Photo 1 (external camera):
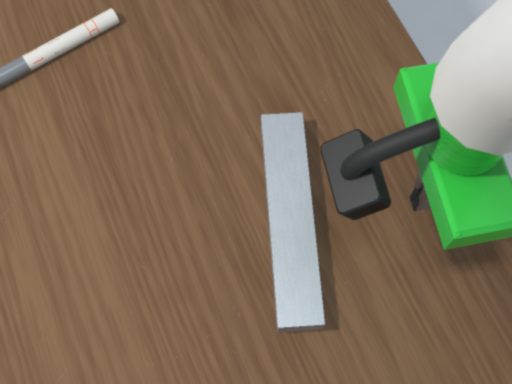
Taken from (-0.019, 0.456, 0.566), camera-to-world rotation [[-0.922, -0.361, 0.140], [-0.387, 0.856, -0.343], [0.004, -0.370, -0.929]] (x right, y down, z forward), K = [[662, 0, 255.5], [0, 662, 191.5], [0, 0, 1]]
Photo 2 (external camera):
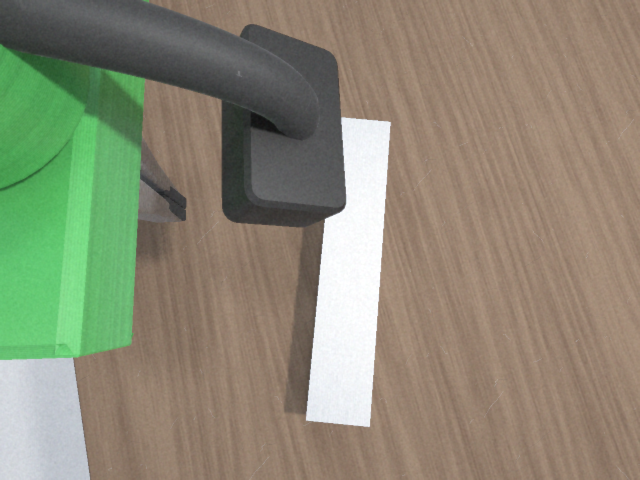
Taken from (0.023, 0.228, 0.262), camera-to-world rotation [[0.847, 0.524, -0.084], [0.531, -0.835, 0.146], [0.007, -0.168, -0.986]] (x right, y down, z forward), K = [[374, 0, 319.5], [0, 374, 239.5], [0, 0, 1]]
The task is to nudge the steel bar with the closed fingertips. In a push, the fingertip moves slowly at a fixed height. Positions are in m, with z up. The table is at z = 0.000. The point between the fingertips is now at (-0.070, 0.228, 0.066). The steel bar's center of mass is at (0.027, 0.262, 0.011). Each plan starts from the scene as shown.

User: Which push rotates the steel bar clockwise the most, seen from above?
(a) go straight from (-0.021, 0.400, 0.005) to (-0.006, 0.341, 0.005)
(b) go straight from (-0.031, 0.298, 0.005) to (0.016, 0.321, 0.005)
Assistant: (b)

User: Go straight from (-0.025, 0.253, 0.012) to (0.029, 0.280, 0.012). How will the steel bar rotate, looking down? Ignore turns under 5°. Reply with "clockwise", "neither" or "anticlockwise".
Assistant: clockwise
